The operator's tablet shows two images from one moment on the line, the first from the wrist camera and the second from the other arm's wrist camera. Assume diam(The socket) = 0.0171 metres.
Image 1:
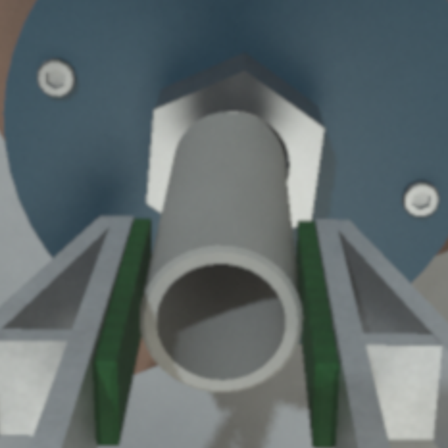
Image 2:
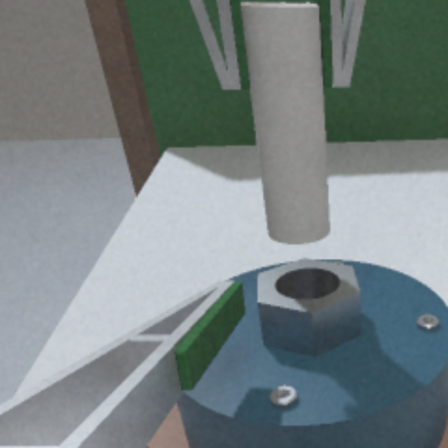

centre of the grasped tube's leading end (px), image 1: x=229, y=166
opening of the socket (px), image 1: x=234, y=166
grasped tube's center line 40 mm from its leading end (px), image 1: x=223, y=281
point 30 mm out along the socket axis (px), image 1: x=231, y=237
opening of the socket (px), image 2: x=307, y=283
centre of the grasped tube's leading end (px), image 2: x=299, y=231
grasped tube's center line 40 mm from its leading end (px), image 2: x=284, y=57
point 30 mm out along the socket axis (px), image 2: x=298, y=170
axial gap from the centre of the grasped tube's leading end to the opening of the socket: 13.1 mm
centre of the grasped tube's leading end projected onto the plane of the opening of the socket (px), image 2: x=303, y=276
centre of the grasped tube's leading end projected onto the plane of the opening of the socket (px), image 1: x=230, y=140
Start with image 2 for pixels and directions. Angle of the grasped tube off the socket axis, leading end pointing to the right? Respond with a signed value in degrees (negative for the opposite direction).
0.0
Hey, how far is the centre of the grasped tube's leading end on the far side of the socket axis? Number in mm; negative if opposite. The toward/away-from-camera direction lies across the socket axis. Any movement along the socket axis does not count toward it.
3.9
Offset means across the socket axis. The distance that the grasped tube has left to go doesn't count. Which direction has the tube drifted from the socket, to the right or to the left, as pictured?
It has drifted to the left.
